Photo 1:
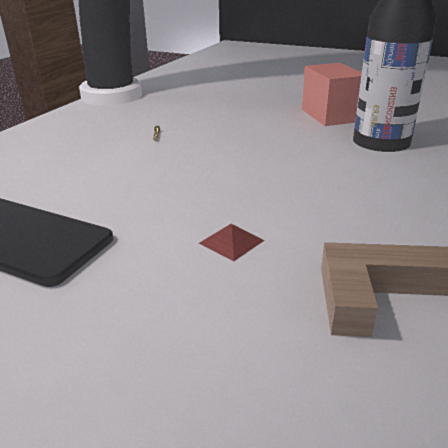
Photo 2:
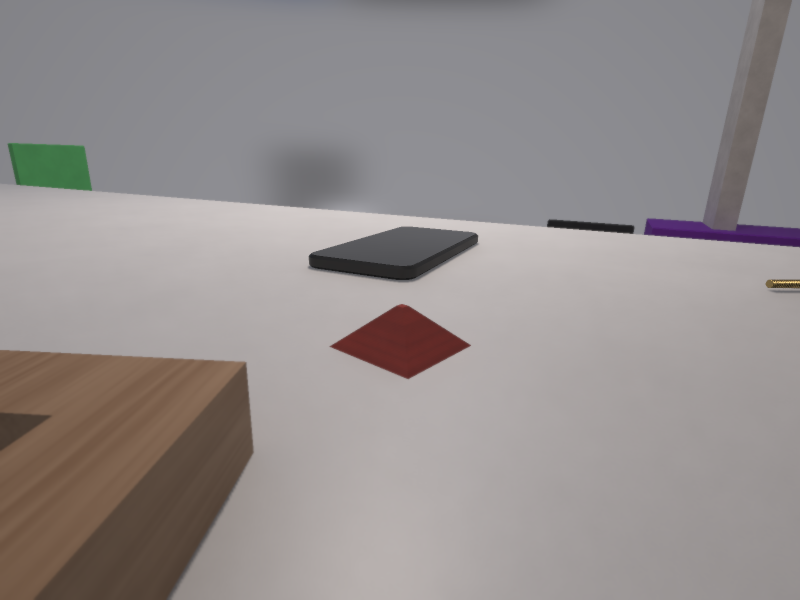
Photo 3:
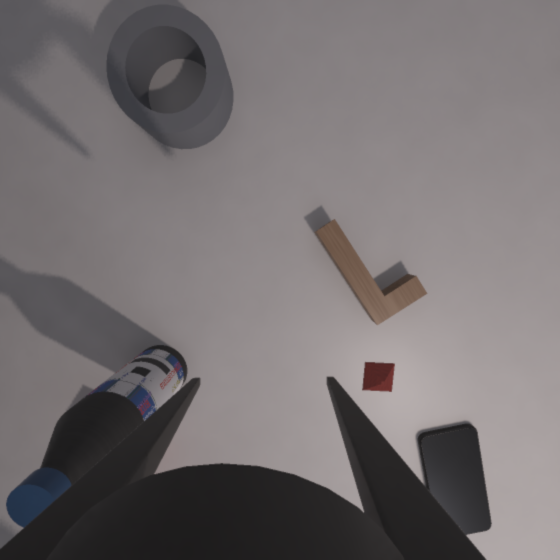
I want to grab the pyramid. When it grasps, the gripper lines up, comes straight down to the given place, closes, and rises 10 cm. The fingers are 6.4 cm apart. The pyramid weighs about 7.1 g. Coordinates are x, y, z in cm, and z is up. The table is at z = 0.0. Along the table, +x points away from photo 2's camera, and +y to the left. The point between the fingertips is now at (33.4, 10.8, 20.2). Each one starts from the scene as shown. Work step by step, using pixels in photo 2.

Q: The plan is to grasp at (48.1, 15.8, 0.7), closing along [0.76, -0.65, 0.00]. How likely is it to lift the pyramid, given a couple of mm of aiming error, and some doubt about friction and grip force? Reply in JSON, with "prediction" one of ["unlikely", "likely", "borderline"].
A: Open fingertips: (315, 362) and (441, 313)
Their height above the table: 0.7 cm
Way in: clear.
The fingers overlap it by 0.9 cm from their tips.
They meet a corner or a slope.
That's too steep for friction to hold.
Answer: {"prediction": "unlikely"}

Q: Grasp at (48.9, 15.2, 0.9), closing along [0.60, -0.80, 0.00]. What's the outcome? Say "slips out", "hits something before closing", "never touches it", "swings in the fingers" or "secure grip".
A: Open fingertips: (324, 341) and (465, 308)
Their height above the table: 0.9 cm
Way in: clear.
The fingers overlap it by 0.7 cm from their tips.
They meet a corner or a slope.
That's too steep for friction to hold.
Answer: slips out
